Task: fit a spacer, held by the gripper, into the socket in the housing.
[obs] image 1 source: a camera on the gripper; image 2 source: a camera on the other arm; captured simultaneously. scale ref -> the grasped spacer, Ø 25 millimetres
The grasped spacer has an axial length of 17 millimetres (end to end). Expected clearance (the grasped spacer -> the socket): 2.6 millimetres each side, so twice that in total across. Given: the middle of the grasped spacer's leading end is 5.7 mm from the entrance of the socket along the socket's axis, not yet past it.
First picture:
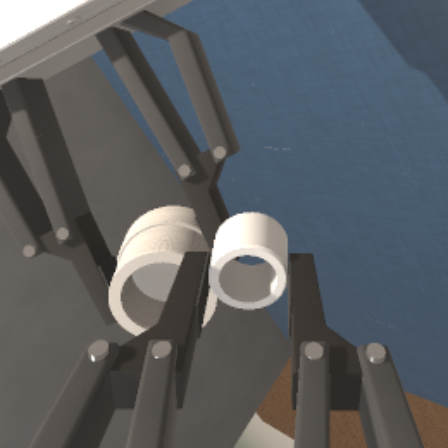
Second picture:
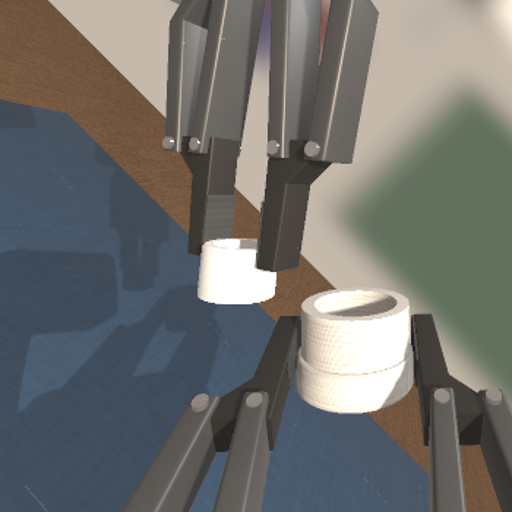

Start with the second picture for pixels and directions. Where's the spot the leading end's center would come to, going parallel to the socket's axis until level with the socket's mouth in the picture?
(236, 310)
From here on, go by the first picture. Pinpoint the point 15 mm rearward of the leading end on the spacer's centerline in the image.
(248, 274)
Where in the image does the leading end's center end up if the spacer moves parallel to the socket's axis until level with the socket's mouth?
(251, 233)
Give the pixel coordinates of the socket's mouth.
(163, 298)
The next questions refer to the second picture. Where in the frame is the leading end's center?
(237, 293)
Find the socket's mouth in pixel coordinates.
(356, 302)
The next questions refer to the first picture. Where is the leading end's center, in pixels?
(251, 243)
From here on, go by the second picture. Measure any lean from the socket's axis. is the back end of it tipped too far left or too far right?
right
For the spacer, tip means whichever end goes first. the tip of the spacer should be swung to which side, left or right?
right
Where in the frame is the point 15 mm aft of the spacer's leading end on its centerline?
(241, 249)
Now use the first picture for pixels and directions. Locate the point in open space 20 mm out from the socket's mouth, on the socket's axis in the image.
(152, 342)
